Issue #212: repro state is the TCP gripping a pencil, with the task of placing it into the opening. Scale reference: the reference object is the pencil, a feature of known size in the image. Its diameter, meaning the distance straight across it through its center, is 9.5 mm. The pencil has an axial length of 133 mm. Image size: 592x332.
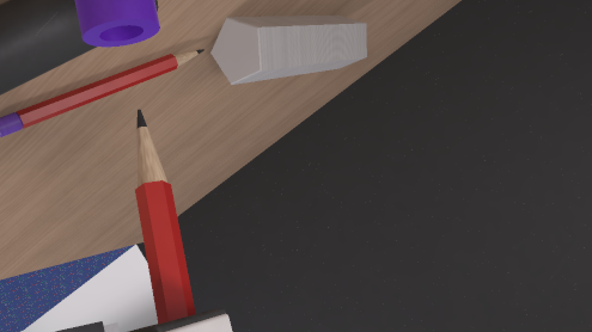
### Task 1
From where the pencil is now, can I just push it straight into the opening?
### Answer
Not yet. Swing the pencil's rear end 14° to the far side, pivoting on its leading end. Then push it straight in.
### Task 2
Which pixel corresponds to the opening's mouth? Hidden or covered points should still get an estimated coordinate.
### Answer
[121, 33]
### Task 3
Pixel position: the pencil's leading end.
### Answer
[139, 110]
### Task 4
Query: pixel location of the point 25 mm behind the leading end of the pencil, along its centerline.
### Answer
[155, 197]
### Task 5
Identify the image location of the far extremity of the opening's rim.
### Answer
[123, 40]
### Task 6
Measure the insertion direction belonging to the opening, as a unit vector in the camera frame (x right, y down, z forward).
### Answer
[-0.19, -0.98, 0.00]
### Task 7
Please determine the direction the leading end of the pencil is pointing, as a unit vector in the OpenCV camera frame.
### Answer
[-0.20, -0.95, 0.24]
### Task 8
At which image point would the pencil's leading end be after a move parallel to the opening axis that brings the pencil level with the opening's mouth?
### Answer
[123, 33]
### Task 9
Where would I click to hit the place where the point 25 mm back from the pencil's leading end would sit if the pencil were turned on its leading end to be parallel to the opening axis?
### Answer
[157, 201]
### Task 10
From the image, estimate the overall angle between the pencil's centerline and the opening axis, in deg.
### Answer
14°
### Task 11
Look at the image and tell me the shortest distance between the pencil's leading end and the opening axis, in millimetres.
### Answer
0.6 mm
